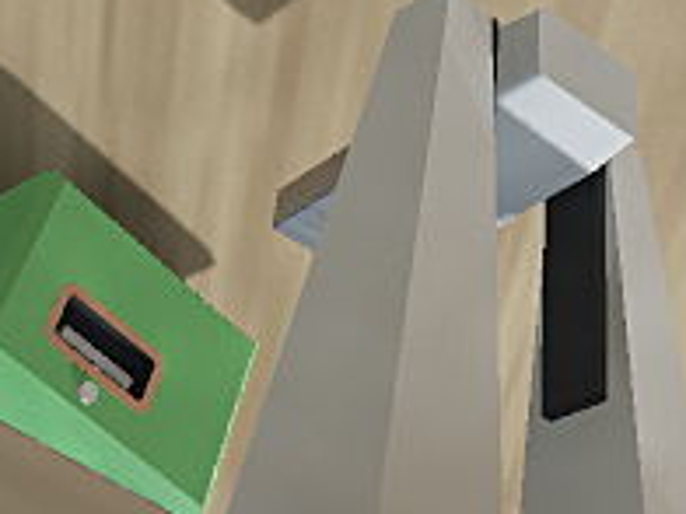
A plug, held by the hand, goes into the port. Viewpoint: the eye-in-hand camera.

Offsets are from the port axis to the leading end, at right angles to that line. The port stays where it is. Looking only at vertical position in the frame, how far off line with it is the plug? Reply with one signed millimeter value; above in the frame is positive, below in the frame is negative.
+1 mm

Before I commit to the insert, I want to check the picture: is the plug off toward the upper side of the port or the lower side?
It's off toward the upper side in the picture.

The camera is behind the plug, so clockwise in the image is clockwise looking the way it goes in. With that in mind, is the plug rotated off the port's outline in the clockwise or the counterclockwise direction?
It's rotated off in the counterclockwise direction.

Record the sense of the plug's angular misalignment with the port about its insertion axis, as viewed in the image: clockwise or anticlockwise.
anticlockwise

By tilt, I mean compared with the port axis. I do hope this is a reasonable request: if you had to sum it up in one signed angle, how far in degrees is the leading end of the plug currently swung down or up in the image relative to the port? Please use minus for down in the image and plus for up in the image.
-5°

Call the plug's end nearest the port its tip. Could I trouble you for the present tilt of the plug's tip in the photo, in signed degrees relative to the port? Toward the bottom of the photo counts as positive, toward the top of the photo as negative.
+5°

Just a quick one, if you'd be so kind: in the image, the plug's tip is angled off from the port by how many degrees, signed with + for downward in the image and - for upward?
+5°

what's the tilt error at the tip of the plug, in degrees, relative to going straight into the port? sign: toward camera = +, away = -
-5°

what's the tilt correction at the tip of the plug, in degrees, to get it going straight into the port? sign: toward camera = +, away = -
+5°

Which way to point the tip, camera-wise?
Toward the camera.

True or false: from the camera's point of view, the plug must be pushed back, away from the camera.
False

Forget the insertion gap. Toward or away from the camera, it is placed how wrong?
Too far away from the camera

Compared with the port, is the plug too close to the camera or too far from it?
Too far
